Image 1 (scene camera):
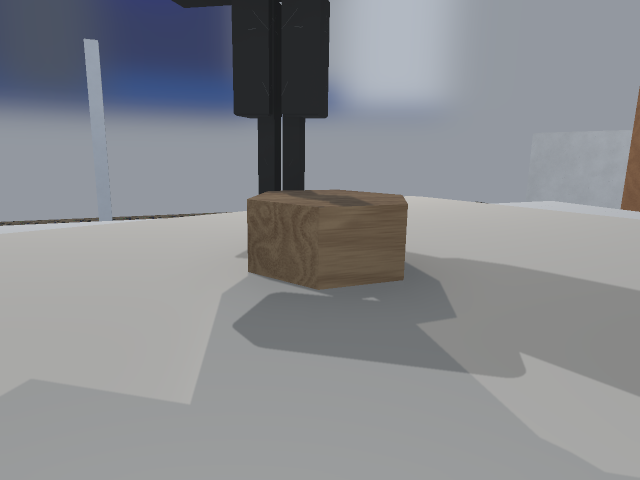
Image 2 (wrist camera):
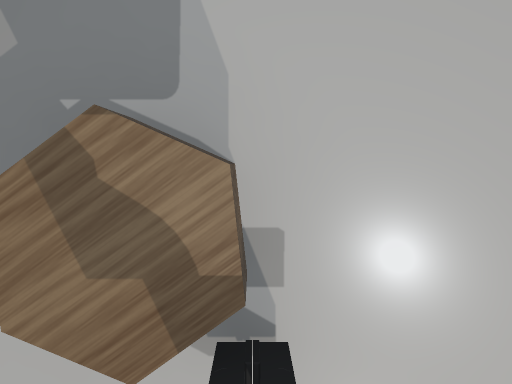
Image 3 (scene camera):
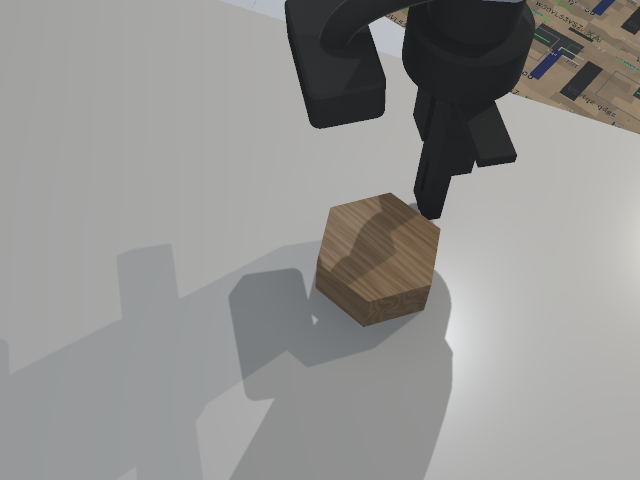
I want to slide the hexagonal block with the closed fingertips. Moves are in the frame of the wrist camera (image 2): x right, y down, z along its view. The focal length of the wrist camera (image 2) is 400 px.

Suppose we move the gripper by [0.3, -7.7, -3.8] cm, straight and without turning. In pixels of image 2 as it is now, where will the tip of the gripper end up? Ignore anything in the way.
[265, 82]

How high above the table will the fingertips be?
3.8 cm

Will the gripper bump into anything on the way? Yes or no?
Yes
